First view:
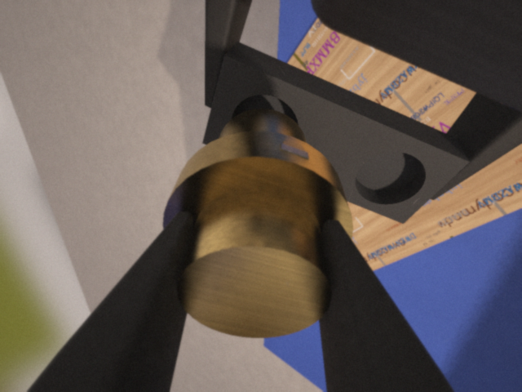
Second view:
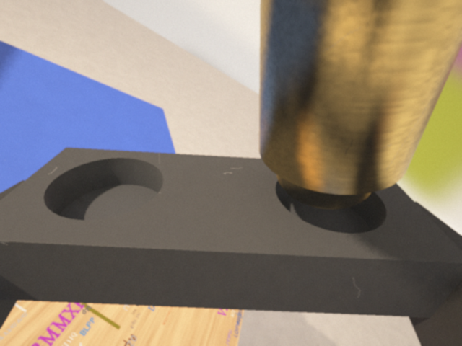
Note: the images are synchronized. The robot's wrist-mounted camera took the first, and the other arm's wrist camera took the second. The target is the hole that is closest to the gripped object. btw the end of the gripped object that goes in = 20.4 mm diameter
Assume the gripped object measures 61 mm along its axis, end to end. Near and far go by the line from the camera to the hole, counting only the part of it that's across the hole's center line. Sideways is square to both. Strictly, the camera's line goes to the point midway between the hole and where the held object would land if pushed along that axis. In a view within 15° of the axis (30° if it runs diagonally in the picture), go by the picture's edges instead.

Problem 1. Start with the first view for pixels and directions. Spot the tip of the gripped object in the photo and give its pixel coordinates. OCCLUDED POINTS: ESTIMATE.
(262, 140)
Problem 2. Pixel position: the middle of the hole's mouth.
(264, 128)
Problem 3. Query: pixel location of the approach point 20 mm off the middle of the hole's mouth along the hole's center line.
(252, 161)
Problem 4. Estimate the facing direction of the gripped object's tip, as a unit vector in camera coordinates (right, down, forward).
[0.03, -0.61, 0.79]
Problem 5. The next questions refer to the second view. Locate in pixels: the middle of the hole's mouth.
(328, 195)
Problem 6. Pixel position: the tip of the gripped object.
(322, 178)
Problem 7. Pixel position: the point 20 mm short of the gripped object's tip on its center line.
(339, 91)
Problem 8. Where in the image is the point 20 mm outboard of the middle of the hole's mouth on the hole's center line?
(356, 105)
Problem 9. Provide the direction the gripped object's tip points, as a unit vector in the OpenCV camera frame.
[0.06, 0.79, 0.61]
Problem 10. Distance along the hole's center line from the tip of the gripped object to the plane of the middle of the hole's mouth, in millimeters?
2.3 mm
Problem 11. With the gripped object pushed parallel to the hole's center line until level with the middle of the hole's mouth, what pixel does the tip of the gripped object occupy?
(319, 186)
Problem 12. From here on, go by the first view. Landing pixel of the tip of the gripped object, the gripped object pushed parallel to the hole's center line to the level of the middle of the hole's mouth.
(263, 136)
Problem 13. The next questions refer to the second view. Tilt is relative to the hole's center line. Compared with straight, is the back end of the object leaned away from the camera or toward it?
Toward the camera
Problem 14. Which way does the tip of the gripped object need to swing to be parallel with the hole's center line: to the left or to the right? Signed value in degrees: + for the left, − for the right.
3
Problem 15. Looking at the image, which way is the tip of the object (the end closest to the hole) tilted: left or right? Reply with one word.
right
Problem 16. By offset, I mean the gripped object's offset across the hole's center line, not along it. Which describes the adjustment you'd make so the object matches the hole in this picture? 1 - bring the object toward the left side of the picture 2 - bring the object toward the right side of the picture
2
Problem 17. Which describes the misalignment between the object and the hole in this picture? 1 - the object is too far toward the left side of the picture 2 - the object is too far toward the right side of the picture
1
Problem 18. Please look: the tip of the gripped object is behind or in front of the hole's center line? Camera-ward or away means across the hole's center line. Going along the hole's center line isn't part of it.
behind
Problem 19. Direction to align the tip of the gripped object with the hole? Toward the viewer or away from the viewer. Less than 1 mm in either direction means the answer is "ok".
toward
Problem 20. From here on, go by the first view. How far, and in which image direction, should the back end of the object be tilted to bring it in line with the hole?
7° to the left
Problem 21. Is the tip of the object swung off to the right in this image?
No.
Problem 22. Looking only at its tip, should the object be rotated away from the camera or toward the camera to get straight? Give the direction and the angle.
Toward the camera, 6°
